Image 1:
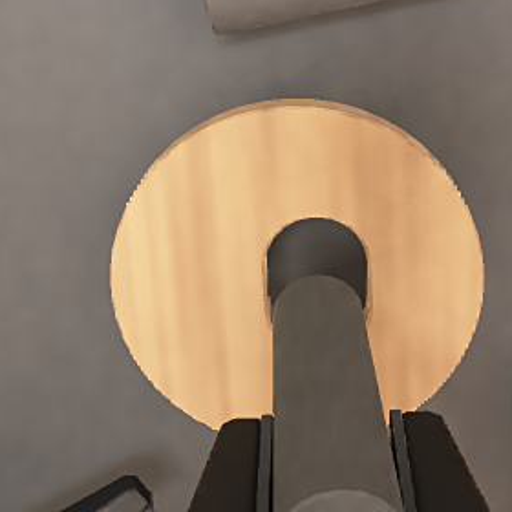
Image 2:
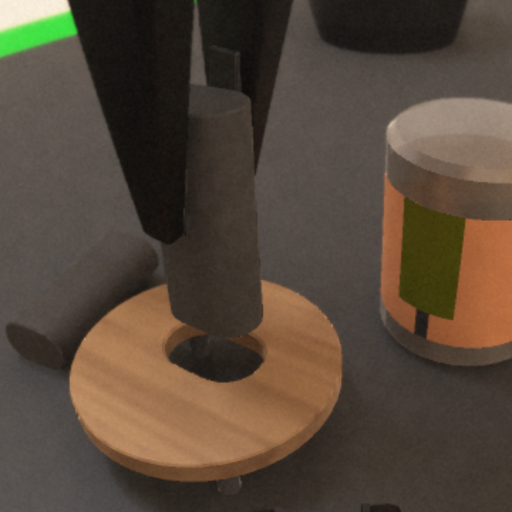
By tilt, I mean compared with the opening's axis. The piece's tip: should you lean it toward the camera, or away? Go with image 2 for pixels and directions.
away
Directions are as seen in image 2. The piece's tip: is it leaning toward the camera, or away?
toward
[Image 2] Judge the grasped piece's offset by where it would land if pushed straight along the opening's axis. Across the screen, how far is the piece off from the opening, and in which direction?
1.7 mm to the right
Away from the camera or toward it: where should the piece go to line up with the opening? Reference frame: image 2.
Away from it
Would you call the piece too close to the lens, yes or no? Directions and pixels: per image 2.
Yes
